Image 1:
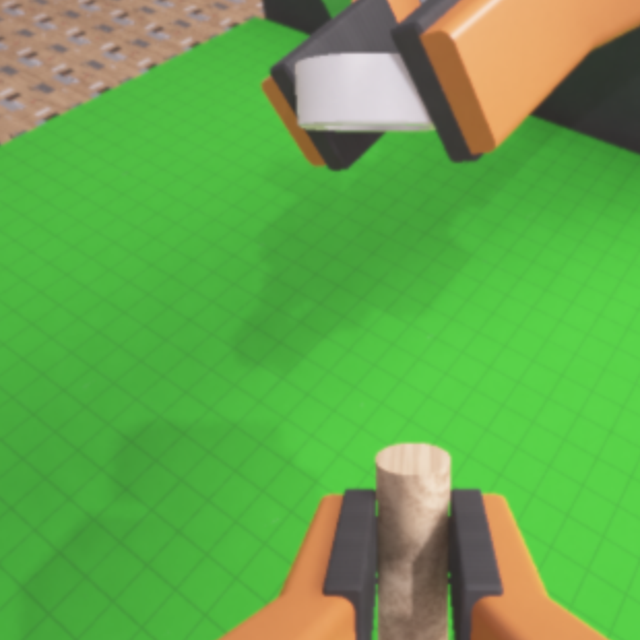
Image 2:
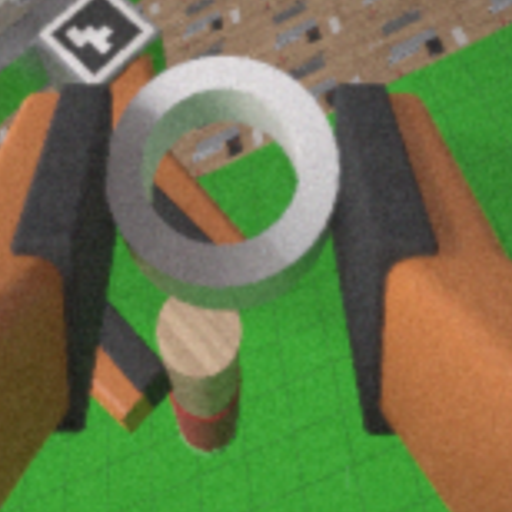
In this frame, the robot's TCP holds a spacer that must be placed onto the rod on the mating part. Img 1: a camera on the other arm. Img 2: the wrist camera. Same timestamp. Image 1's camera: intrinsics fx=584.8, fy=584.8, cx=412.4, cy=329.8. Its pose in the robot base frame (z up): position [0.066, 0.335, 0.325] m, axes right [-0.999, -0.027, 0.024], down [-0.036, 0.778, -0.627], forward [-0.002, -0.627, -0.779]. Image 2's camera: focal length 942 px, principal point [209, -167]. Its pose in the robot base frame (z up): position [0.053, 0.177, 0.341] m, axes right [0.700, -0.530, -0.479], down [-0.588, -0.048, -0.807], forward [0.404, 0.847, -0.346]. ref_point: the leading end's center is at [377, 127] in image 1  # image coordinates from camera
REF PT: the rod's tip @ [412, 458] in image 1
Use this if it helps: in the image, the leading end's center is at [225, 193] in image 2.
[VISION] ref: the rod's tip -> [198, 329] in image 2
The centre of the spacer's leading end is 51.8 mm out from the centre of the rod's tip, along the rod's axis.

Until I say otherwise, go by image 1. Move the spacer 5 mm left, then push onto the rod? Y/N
No. That move goes the wrong way. Swing the spacer's rear end 4 degrees away from the camera, pivoting on its leading end. Shift the spacer 5 mm right. Then guide it straight on.
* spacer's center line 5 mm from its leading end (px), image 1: [377, 91]
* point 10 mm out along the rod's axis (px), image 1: [412, 400]
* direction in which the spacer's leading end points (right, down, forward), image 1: [0.00, 0.96, 0.28]
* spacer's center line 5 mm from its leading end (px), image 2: [222, 174]
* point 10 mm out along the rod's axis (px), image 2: [197, 314]
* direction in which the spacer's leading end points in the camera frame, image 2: [0.07, 0.65, 0.75]
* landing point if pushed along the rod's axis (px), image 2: [225, 303]
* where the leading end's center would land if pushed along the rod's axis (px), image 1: [381, 457]

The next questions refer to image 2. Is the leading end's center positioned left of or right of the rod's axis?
right

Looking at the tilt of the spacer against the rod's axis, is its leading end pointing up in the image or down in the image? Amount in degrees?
down, 3 degrees

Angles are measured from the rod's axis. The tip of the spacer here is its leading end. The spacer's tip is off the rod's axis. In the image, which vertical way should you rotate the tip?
Up
